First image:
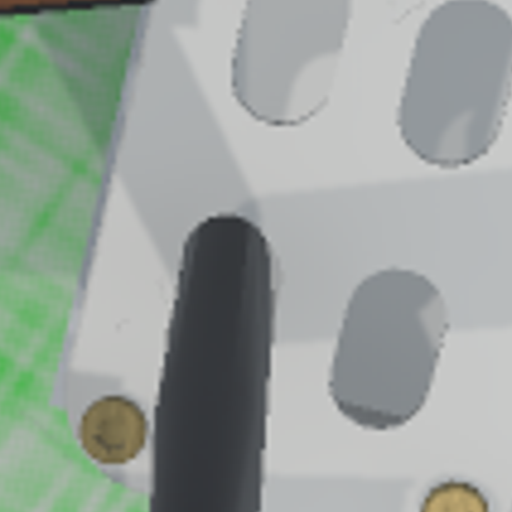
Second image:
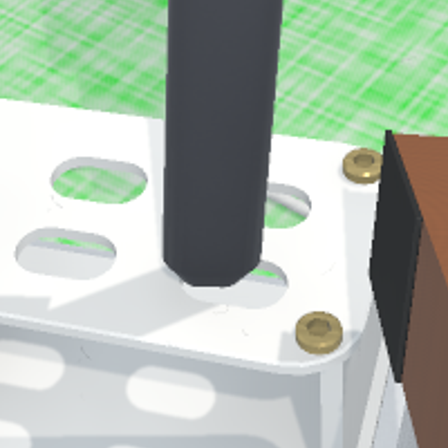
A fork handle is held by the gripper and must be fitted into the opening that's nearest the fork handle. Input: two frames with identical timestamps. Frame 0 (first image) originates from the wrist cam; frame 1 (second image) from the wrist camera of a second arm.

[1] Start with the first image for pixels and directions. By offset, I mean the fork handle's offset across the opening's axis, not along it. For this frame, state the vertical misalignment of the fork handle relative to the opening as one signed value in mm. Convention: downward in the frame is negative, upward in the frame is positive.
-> +3 mm
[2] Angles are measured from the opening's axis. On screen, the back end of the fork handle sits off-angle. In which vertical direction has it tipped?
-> Down
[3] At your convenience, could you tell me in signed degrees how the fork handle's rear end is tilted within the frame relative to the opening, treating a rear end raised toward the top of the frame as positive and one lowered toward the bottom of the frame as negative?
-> -6°
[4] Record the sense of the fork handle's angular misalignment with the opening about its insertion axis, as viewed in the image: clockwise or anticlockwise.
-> anticlockwise
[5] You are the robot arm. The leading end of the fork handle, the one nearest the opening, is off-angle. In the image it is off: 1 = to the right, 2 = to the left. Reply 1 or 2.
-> 2
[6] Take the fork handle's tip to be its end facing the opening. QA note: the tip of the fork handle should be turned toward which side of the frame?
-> Right
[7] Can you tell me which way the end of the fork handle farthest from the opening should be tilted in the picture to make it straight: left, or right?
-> Left
